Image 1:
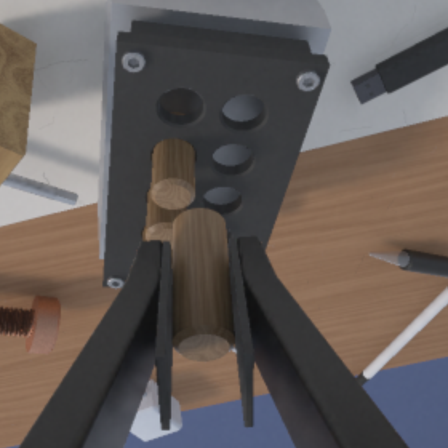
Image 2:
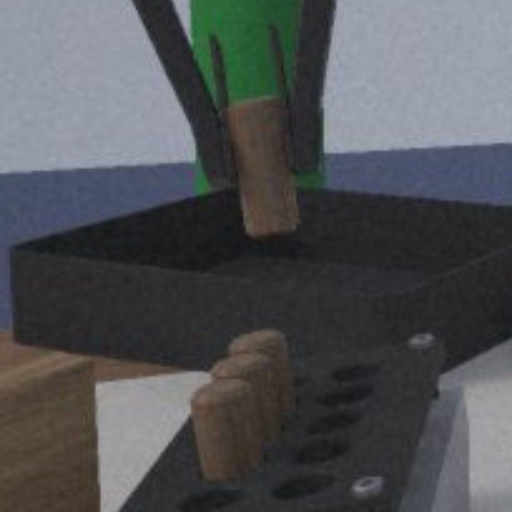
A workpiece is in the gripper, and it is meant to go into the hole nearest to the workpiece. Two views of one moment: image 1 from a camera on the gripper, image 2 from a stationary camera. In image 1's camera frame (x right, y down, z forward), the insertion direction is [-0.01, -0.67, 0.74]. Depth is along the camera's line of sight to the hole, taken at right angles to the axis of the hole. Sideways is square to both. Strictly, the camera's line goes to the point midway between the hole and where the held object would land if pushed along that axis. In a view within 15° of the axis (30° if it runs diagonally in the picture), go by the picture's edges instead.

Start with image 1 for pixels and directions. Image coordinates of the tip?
(198, 222)
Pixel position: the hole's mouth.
(181, 108)
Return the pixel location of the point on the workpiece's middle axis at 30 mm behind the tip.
(203, 321)
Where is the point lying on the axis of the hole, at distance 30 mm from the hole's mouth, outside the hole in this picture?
(181, 173)
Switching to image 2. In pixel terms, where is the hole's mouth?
(283, 382)
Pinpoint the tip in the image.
(273, 231)
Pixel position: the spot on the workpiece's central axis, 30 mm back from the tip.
(256, 124)
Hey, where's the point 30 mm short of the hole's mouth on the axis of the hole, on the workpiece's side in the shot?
(265, 278)
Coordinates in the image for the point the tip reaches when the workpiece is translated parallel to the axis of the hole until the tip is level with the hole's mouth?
(300, 384)
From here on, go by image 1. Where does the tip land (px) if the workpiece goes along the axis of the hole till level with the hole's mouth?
(195, 120)
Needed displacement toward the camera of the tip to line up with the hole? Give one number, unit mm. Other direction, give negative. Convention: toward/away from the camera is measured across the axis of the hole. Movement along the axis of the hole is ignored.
5.1
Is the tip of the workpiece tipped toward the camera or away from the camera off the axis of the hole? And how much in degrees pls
0 degrees
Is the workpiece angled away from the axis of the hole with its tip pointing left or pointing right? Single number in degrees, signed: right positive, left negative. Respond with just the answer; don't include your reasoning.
0
